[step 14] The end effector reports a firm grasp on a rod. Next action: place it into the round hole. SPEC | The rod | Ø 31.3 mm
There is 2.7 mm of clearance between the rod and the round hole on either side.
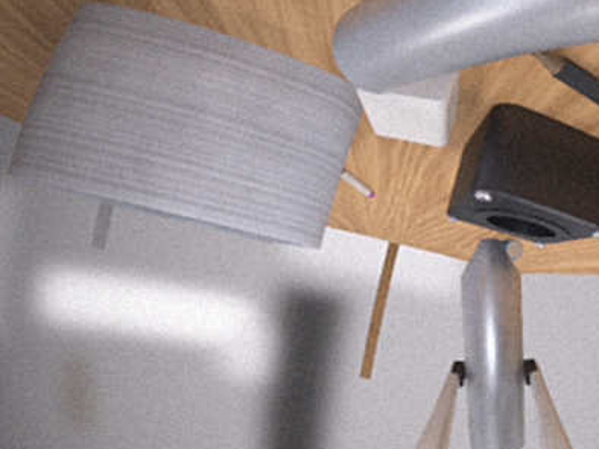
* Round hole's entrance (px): [521, 227]
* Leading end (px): [489, 238]
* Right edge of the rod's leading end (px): [498, 238]
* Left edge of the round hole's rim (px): [485, 218]
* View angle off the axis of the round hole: 78°
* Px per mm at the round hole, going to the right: 2.0
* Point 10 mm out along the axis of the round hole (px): [516, 246]
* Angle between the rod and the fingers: 78°
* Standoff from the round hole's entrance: 9.1 mm
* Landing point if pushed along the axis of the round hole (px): [493, 222]
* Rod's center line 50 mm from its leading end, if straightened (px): [466, 333]
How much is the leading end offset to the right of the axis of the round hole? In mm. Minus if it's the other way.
-14.5
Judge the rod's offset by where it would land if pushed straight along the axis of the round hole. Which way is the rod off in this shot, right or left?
It's off to the left.
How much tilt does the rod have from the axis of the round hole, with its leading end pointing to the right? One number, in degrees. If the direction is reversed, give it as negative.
-16
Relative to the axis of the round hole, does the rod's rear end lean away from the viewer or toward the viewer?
Away
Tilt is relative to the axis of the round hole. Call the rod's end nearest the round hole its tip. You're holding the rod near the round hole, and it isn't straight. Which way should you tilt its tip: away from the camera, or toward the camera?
away
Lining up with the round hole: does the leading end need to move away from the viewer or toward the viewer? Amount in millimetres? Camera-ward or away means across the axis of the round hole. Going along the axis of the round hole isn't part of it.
Can't tell exactly from this view: probably between 7.0 mm toward and 9.0 mm away. A closer look or another angle would help.
